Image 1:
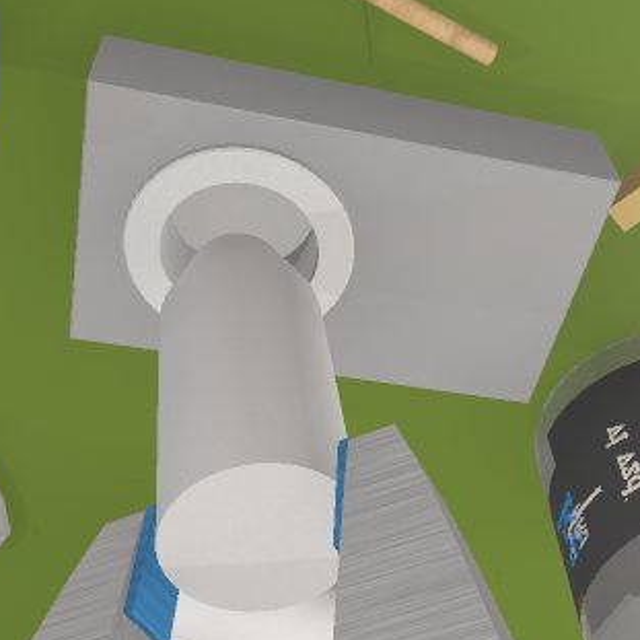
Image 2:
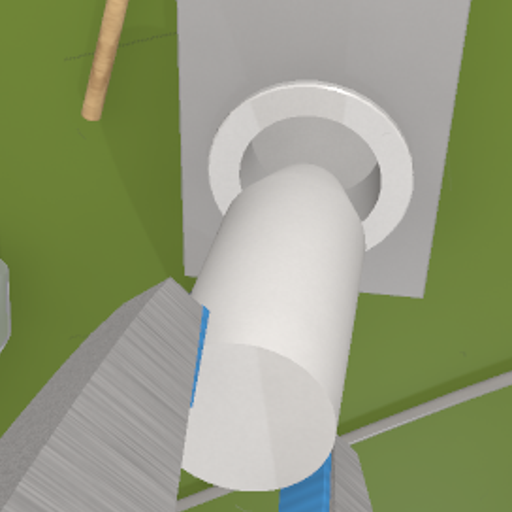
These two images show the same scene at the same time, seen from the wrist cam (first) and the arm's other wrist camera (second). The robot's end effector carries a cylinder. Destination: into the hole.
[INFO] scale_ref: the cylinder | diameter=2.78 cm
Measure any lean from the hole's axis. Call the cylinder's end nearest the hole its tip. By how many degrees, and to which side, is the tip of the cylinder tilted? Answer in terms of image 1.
5° to the left
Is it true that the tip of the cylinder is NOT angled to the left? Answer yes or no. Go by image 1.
no
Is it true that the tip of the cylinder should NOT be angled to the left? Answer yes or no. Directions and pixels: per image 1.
yes
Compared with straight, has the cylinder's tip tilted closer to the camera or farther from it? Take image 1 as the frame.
Farther from the camera.
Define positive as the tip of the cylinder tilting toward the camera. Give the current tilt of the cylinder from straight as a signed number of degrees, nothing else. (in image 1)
-3
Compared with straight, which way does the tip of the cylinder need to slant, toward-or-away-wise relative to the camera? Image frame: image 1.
Toward the camera
